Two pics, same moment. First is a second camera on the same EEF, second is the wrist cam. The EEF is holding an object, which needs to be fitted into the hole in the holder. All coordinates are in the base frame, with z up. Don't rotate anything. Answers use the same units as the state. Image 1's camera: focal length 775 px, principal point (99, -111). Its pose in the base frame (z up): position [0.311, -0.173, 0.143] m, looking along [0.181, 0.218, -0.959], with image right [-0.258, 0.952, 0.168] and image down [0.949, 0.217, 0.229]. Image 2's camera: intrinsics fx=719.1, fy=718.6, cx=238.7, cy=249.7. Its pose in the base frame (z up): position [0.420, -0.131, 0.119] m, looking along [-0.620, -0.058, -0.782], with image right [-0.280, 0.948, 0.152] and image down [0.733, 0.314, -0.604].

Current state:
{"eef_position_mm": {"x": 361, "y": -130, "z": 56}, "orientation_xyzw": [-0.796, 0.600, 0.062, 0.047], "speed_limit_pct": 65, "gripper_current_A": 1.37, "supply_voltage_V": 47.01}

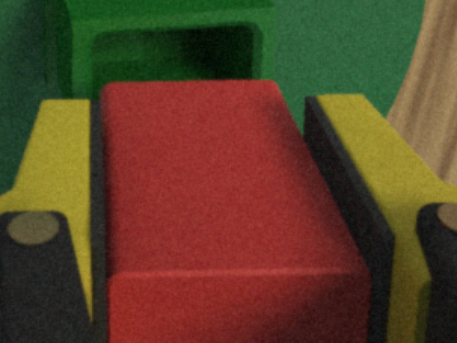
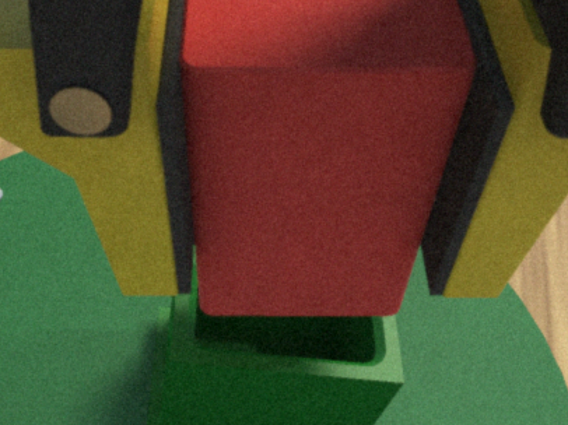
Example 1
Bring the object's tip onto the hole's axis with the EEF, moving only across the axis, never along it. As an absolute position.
{"x": 359, "y": -130, "z": 56}
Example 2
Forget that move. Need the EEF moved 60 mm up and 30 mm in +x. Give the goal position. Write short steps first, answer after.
Now at {"x": 361, "y": -130, "z": 56}
Move by {"x": 30, "y": 0, "z": 60}
x: 361 + 30 = 391
y: -130 + 0 = -130
z: 56 + 60 = 116
=> {"x": 391, "y": -130, "z": 116}
